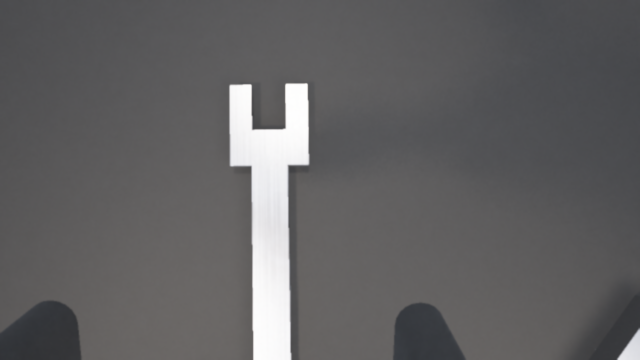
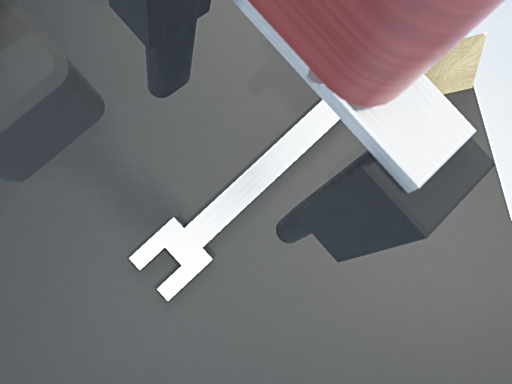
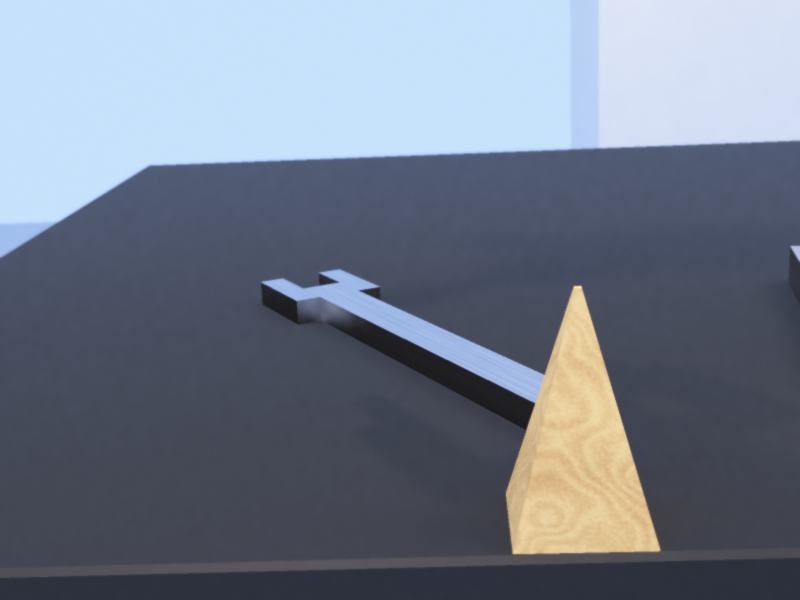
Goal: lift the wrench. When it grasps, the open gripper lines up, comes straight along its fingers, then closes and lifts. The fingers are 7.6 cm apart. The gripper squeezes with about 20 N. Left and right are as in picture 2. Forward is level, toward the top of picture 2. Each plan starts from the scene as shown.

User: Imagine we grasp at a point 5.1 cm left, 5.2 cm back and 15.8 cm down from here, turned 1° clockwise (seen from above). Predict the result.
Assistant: It swings in the fingers, since they grip too far from its center of mass.

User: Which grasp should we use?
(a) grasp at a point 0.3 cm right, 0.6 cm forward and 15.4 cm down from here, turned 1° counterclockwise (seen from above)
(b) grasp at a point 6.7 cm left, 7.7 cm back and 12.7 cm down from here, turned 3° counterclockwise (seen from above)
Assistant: (a)

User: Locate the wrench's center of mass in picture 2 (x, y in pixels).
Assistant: (252, 183)
